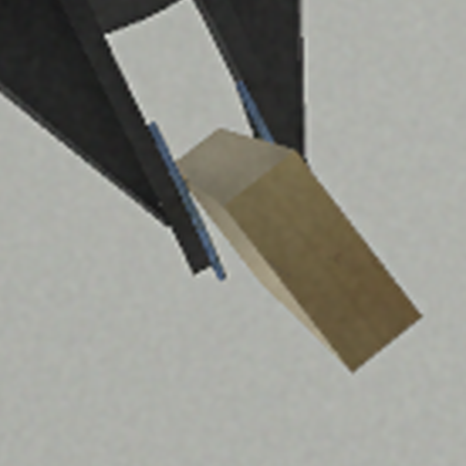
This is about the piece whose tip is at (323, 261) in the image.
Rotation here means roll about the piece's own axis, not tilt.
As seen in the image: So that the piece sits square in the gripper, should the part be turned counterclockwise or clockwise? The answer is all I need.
Clockwise
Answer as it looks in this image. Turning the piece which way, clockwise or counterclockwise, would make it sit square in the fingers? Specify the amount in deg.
Clockwise, 13 degrees
